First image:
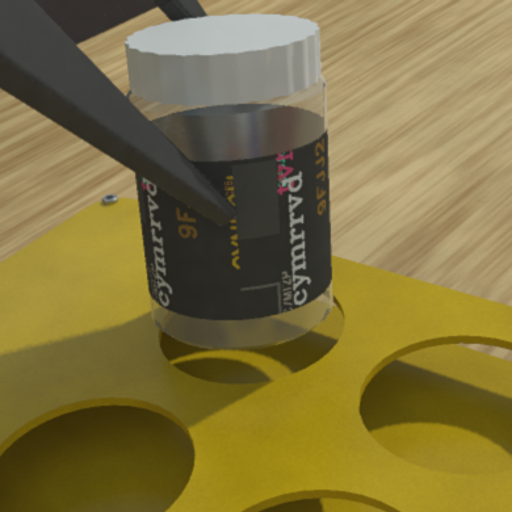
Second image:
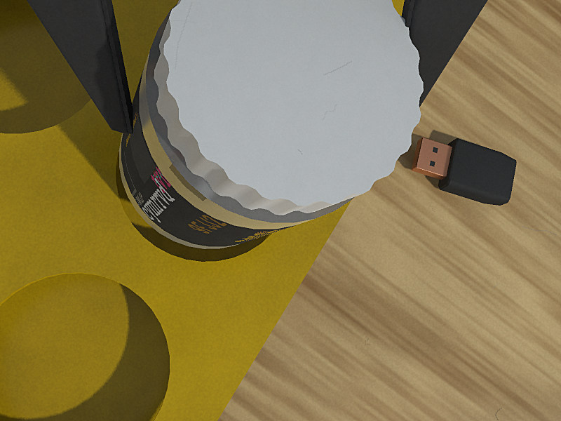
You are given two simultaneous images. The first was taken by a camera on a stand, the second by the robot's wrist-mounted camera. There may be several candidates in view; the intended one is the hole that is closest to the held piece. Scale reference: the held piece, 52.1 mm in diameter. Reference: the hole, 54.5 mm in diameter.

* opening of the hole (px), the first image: (251, 324)
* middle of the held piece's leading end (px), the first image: (242, 310)
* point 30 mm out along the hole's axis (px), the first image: (238, 236)
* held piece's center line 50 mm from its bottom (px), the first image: (229, 142)
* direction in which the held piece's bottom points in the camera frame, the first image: [0.07, 0.89, 0.44]
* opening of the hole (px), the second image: (207, 173)
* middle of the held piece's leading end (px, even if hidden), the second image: (208, 162)
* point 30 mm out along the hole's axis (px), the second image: (214, 145)
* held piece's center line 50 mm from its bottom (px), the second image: (256, 114)
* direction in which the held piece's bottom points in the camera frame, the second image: [-0.33, 0.14, 0.94]
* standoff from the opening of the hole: 5.3 mm
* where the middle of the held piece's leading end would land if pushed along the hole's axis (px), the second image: (206, 167)
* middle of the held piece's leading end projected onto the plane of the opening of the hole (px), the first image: (244, 325)
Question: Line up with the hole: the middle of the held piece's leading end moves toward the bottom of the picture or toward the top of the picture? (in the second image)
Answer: down
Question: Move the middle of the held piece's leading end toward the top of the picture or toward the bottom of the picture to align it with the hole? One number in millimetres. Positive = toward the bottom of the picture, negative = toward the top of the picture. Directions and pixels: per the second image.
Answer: 1.9
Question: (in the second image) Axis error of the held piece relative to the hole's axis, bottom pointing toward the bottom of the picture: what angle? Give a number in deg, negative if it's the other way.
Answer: -2
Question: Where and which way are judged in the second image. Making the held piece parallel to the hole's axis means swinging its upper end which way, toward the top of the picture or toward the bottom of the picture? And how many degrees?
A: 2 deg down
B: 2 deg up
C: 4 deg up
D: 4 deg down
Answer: B
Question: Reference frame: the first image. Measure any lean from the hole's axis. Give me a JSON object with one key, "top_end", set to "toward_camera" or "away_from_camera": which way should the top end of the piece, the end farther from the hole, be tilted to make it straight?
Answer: {"top_end": "toward_camera"}
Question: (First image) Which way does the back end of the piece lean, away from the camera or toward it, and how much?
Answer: Away from the camera, 8 degrees.
